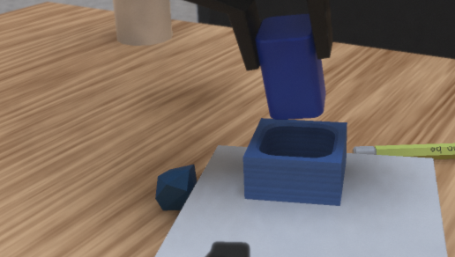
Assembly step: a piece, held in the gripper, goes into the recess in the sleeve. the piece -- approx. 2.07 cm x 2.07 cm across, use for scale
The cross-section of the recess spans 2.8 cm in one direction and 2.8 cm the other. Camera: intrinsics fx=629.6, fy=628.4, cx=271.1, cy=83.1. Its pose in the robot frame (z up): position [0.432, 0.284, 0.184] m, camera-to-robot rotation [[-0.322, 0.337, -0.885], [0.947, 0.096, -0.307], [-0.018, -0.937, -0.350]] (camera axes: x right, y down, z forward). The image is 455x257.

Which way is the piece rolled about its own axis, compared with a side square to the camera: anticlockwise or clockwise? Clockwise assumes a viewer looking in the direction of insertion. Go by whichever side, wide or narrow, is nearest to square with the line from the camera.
clockwise

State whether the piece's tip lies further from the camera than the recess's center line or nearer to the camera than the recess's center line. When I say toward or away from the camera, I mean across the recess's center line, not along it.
further

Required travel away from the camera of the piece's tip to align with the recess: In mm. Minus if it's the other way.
-4

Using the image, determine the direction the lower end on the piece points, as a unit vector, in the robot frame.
[-0.20, 0.08, -0.98]

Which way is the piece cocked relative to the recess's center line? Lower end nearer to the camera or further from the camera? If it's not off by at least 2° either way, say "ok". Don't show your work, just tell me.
further

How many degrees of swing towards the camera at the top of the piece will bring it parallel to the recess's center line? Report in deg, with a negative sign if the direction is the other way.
-10

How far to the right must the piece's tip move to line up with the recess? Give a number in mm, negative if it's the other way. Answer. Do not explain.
0

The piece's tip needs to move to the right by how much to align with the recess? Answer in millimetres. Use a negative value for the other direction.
0

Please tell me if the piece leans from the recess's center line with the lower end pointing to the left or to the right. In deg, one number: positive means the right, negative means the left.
8

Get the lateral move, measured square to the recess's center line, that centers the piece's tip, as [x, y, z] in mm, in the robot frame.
[3.9, 0.9, 0.0]
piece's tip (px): [298, 104]
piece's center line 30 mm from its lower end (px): [287, 36]
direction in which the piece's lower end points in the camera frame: [0.16, 0.85, 0.50]
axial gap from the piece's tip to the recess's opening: 13 mm
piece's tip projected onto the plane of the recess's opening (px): [298, 134]
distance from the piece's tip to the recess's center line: 4 mm
